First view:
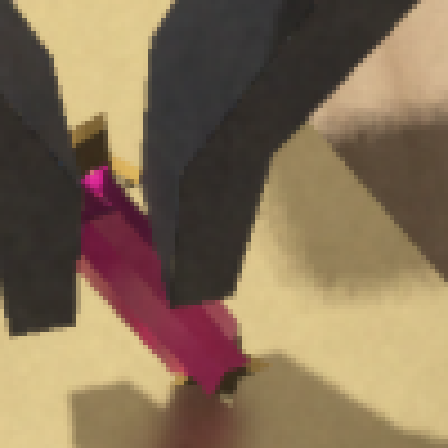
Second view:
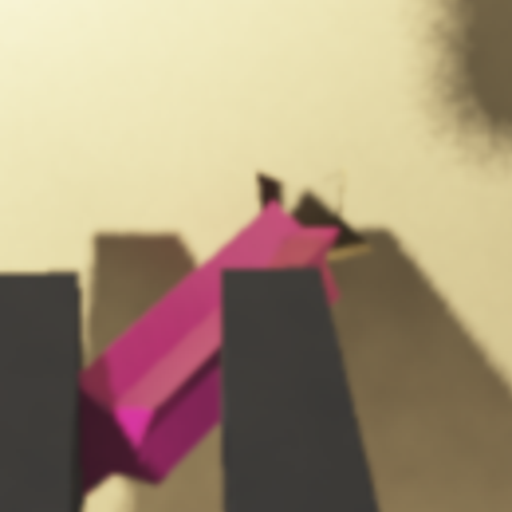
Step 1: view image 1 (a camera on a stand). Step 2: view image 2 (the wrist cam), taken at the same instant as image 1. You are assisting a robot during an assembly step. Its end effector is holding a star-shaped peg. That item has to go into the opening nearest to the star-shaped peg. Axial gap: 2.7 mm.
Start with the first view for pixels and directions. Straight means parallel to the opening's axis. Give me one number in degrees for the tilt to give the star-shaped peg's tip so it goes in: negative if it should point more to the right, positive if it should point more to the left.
+21°

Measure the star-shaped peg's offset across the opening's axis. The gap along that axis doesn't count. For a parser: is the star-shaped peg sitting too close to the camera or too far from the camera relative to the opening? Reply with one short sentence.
It is too close to the camera.
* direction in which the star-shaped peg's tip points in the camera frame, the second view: [0.42, -0.35, 0.83]
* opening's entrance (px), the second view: (301, 229)
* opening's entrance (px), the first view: (217, 363)
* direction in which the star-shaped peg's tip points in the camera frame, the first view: [0.34, 0.46, 0.82]
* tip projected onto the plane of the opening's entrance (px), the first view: (214, 374)
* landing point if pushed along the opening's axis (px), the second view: (293, 246)

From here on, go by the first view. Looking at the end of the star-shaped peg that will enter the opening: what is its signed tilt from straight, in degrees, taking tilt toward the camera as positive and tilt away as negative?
-11°

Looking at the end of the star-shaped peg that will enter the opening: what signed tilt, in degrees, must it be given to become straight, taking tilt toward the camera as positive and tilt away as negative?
11°
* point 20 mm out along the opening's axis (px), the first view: (212, 235)
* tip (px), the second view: (294, 255)
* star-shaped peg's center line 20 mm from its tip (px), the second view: (189, 356)
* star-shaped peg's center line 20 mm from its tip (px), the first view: (135, 270)
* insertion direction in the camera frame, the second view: [0.04, -0.27, 0.96]

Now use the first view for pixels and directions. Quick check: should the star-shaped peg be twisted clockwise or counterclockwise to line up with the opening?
counterclockwise
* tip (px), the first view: (213, 357)
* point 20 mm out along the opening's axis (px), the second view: (313, 302)
